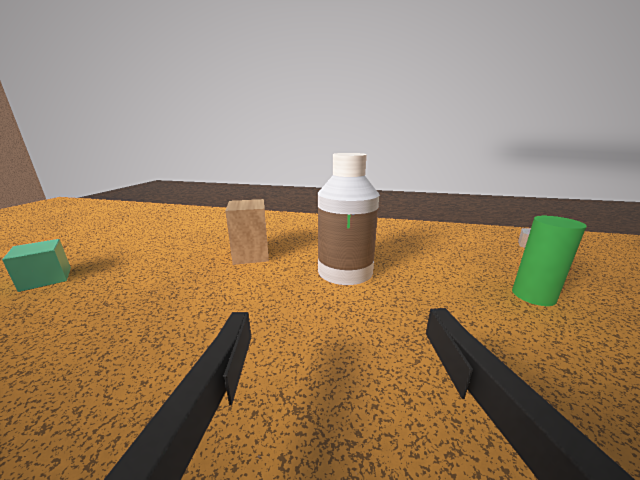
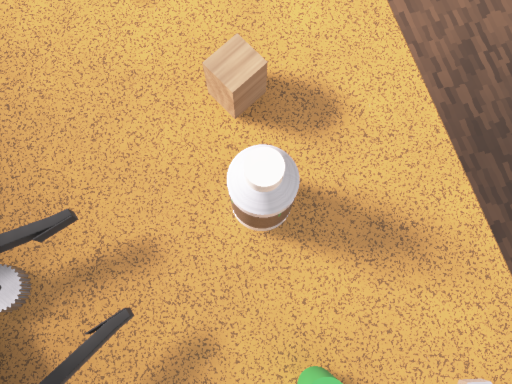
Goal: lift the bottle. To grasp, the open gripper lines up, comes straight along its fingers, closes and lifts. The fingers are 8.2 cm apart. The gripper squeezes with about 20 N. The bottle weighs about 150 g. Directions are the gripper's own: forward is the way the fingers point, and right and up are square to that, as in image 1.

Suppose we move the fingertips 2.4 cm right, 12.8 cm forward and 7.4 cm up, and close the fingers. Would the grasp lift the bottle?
No.

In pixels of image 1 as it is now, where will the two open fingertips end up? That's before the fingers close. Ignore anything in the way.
[305, 141] and [408, 141]
